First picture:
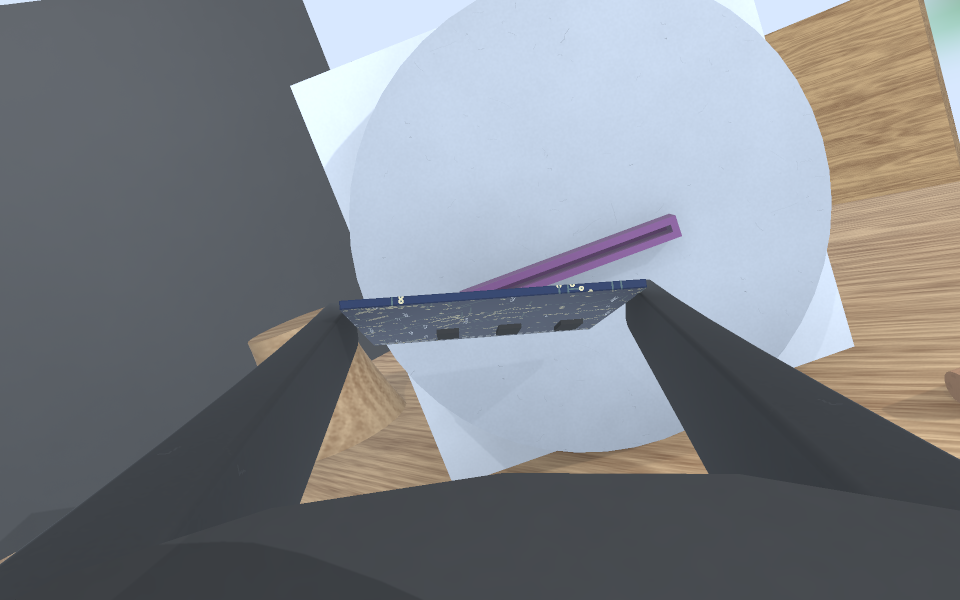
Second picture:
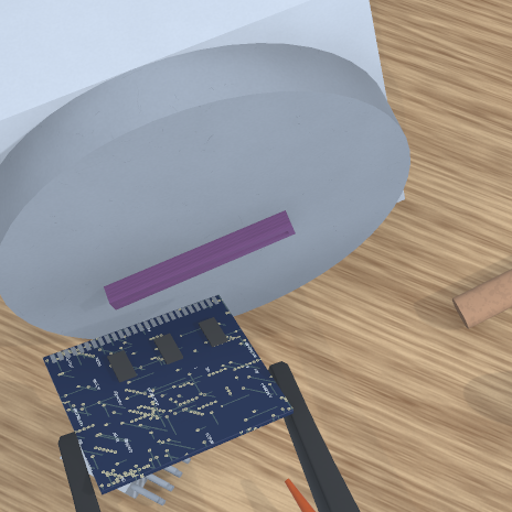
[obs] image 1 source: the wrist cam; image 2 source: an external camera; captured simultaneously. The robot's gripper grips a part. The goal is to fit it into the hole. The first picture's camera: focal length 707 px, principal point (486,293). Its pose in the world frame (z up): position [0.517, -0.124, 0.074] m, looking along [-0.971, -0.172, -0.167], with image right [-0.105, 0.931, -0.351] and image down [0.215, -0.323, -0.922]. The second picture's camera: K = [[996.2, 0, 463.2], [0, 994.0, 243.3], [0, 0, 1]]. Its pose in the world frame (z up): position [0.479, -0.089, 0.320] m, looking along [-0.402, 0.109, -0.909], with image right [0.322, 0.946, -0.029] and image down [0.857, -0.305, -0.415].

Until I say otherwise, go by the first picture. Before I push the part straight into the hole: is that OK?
No. Tilt the part's rear end 3° left and 21° down in the image, pivoting on its leading end. Twist it 16° counterclockwise, as seen from its rear end. Move the part 22.2 mm right and 16.8 mm up in the image. Then push it straight in.
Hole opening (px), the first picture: (569,265)
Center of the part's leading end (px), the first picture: (482,334)
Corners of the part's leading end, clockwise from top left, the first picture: (376,339), (585,323), (586,329), (377,345)
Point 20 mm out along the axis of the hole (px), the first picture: (579,278)
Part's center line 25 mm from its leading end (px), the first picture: (487,319)
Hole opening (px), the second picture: (204,267)
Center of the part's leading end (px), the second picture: (134,326)
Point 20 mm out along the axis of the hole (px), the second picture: (226,323)
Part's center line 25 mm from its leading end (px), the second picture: (163,379)
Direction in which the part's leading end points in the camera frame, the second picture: [-0.54, -0.56, 0.63]
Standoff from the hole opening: 4.9 mm
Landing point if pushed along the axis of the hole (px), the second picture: (129,312)
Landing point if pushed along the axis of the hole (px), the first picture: (482,329)
